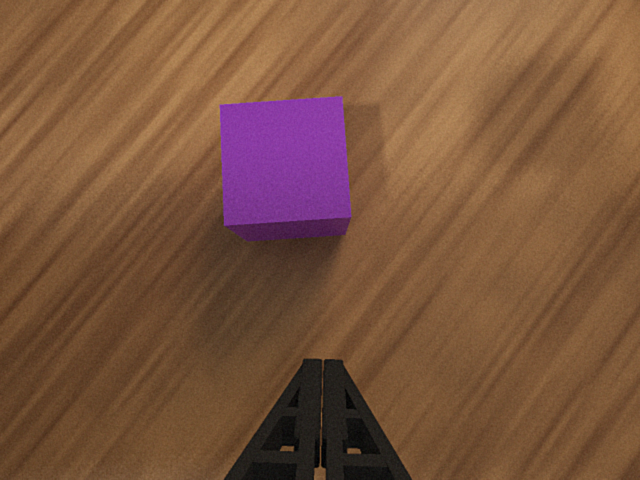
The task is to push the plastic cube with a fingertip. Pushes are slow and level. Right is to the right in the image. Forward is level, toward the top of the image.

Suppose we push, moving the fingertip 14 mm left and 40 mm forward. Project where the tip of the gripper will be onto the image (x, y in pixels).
[271, 215]

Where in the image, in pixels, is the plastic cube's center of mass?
[289, 176]

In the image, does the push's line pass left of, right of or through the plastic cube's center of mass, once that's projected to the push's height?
Left of it

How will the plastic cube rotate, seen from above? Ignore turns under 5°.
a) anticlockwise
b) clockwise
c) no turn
b
